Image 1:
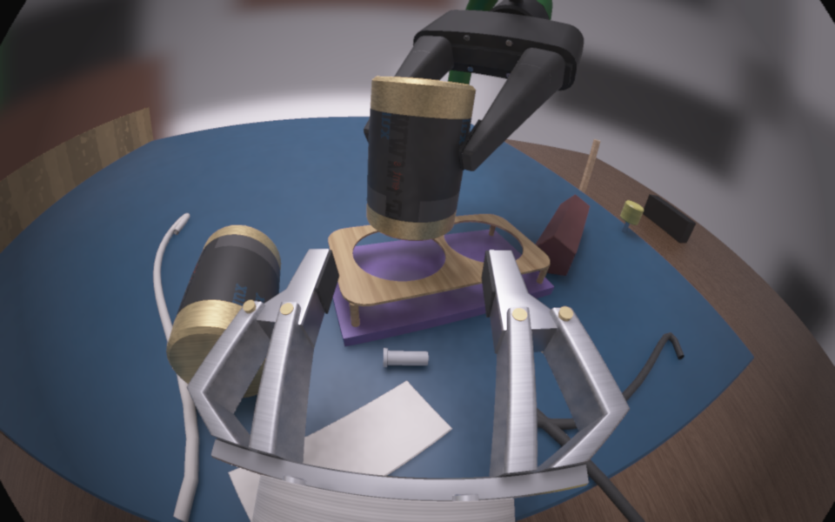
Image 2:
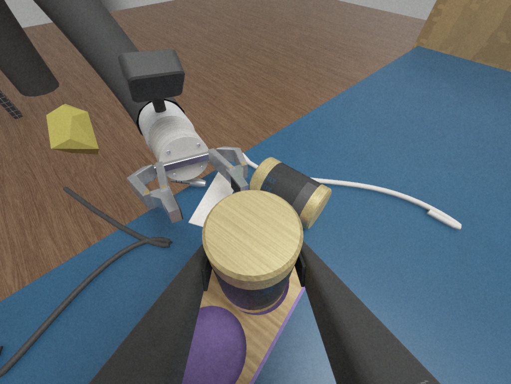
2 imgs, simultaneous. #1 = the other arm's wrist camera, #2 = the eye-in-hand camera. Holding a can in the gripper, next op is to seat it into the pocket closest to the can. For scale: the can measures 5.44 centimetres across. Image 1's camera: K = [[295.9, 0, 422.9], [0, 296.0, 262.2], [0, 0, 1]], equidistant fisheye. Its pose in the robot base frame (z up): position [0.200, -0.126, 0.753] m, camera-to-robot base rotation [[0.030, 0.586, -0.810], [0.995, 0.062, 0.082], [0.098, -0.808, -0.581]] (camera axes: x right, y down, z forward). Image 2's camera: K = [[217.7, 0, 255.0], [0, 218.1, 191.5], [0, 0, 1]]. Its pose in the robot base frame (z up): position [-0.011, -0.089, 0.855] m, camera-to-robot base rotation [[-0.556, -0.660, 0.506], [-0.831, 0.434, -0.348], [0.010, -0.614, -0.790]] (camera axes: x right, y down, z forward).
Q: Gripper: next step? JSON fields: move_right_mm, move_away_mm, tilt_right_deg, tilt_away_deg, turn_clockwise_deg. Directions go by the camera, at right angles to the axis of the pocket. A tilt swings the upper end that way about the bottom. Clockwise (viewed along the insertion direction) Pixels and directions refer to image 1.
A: {"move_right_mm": -5.6, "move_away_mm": -3.0, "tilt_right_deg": 0, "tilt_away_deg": 0, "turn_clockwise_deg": 0}

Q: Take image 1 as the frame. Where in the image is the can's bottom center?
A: (410,219)

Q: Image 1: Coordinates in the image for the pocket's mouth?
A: (399,251)

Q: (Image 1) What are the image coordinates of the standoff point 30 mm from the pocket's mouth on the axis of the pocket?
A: (402,210)

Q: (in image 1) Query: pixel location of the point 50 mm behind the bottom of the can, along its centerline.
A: (418,140)

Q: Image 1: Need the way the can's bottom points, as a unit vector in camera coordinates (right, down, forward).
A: [-0.10, 0.80, 0.59]

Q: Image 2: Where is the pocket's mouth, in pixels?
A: (256,277)

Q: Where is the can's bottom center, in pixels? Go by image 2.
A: (253,276)

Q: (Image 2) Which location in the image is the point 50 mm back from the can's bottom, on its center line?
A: (253,253)

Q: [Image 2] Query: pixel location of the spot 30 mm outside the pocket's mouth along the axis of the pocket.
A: (257,267)

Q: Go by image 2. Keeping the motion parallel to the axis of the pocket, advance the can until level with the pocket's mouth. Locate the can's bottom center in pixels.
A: (253,284)

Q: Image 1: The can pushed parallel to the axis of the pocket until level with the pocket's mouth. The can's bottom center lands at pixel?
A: (407,249)

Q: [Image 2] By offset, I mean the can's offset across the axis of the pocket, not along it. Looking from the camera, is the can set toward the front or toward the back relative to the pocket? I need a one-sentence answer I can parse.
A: It is set toward the front.

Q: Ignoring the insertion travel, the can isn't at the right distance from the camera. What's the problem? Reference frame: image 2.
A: It's too close to the camera.
